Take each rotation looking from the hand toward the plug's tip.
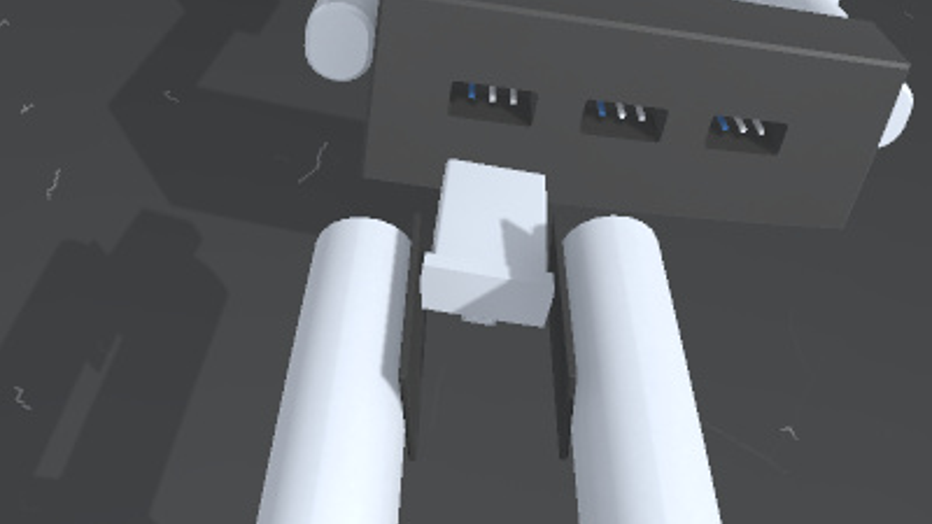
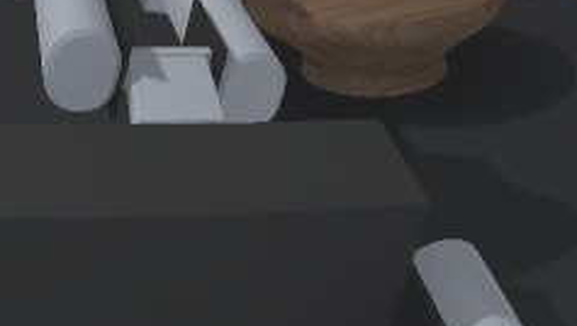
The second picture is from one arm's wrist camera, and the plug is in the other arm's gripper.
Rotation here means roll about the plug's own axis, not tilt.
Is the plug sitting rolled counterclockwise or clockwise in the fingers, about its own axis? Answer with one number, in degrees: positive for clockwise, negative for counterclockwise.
11
